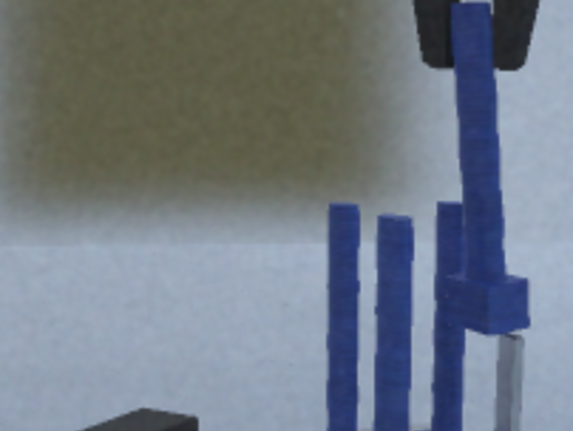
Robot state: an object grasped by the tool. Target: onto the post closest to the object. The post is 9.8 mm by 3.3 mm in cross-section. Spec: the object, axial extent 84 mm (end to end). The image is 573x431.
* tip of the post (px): [511, 332]
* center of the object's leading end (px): [488, 325]
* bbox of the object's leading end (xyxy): [445, 314, 531, 337]
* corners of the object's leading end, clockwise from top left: [445, 323], [487, 314], [531, 327], [489, 337]
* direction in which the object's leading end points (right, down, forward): [0.08, 0.97, 0.23]
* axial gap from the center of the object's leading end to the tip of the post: 1.9 mm
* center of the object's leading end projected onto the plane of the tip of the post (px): [487, 332]
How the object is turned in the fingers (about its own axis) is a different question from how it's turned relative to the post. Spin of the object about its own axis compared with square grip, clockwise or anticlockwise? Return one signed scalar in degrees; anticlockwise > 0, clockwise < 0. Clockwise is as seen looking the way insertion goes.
-32
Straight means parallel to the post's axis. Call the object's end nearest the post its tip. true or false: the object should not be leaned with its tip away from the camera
true
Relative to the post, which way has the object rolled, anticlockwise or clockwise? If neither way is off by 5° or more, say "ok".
anticlockwise
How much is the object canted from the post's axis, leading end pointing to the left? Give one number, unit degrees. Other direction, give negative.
-4
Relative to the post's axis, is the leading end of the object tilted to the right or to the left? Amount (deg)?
right, 4°
